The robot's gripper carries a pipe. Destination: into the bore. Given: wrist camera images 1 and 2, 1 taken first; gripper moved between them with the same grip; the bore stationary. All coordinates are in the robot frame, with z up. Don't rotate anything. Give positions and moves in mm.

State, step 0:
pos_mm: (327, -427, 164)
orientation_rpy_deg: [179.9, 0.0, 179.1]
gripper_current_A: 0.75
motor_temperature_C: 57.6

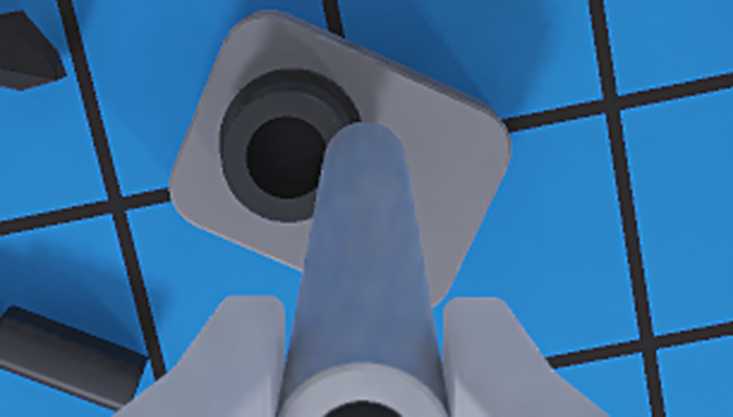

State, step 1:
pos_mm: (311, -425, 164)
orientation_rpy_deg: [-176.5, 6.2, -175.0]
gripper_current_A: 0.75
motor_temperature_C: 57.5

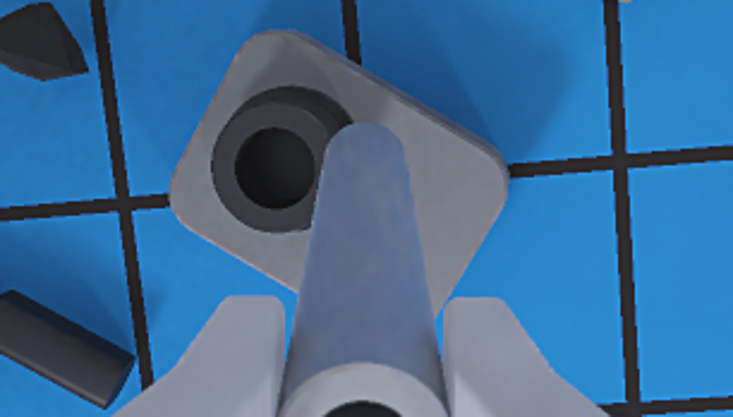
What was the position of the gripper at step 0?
(327, -427, 164)
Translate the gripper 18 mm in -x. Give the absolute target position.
(293, -425, 164)
